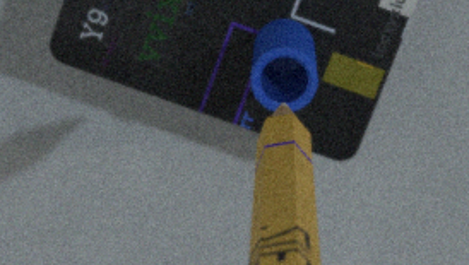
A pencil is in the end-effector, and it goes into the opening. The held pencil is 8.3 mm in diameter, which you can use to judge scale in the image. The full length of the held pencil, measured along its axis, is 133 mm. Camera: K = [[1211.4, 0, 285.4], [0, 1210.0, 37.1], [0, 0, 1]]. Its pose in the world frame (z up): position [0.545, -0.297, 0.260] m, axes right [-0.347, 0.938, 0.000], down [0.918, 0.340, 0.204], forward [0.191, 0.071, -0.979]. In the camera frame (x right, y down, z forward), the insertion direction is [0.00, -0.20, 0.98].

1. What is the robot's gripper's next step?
It's lined up and straight, so slide it straight in.
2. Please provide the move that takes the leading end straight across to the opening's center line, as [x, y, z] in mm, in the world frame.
[0.1, 0.1, 0.0]
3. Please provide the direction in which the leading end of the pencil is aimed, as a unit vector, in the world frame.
[0.00, 0.00, -1.00]
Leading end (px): (283, 104)
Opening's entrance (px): (284, 81)
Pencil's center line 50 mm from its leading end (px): (283, 204)
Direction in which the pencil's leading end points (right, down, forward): [0.00, -0.20, 0.98]
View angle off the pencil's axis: 14.9°
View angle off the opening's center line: 13.8°
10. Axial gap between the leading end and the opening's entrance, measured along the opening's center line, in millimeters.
Unclear from nearly end-on: probably 3 to 27 mm. A look from the side would settle it.
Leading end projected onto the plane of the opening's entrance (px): (283, 80)
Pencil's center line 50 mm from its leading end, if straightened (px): (282, 204)
